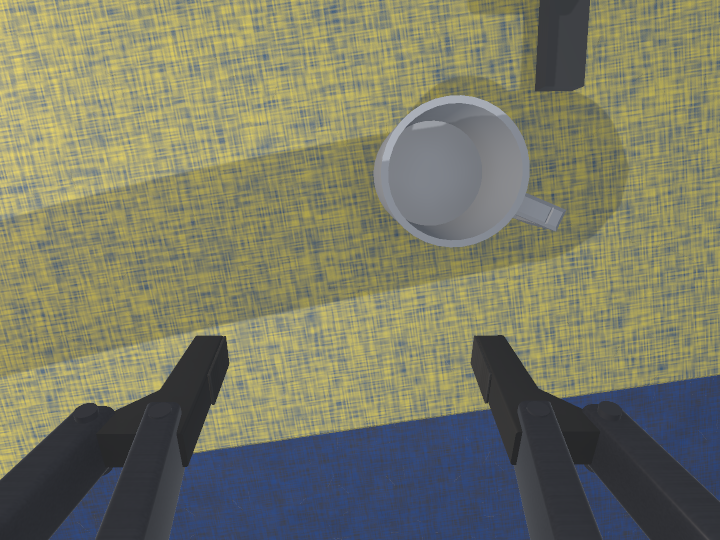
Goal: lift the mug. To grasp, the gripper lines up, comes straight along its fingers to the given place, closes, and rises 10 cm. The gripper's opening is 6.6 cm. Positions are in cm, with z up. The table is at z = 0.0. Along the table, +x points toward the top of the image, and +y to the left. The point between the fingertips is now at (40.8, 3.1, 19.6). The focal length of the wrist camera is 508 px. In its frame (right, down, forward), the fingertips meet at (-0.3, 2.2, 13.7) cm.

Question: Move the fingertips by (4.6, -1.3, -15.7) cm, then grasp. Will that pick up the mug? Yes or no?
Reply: Yes

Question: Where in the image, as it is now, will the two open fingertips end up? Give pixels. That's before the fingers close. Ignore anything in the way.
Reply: (314, 176) and (432, 176)

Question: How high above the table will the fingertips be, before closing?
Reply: 3.9 cm

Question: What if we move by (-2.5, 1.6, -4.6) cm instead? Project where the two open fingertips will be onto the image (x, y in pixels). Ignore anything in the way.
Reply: (218, 372) and (398, 372)

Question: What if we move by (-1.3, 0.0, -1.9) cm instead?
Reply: (244, 370) and (456, 369)
